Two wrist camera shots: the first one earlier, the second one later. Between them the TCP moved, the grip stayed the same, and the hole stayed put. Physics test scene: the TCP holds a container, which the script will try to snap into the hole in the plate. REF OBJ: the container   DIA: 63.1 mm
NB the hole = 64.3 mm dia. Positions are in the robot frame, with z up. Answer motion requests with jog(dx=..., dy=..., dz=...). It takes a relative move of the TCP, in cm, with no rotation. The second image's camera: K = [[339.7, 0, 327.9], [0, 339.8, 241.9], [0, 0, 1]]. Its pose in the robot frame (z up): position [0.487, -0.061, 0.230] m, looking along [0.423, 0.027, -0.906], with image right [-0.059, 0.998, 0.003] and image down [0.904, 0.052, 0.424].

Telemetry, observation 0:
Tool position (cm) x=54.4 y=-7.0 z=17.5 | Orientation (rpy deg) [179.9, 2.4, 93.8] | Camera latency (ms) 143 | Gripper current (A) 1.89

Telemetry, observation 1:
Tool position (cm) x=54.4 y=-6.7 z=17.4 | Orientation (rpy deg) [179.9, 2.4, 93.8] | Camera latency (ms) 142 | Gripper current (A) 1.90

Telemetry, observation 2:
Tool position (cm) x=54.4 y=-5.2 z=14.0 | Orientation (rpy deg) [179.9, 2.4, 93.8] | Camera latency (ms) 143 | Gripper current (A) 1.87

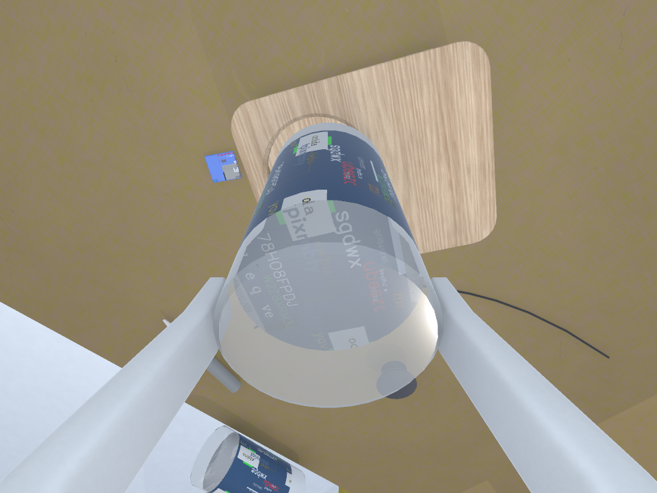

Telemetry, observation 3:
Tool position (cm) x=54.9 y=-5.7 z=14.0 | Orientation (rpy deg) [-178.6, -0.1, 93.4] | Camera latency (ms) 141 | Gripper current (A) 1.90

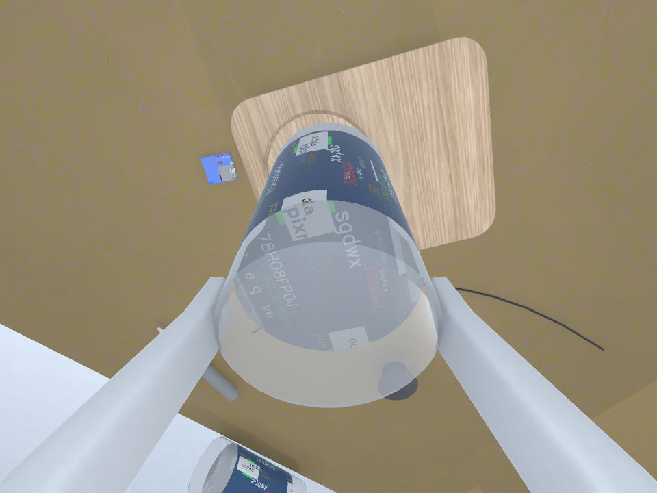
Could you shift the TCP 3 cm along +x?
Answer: jog(dx=3.0, dy=0.0, dz=0.0)
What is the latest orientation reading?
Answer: [-178.6, -0.1, 93.4]
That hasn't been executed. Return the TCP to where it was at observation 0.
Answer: jog(dx=-0.5, dy=-1.3, dz=3.5)
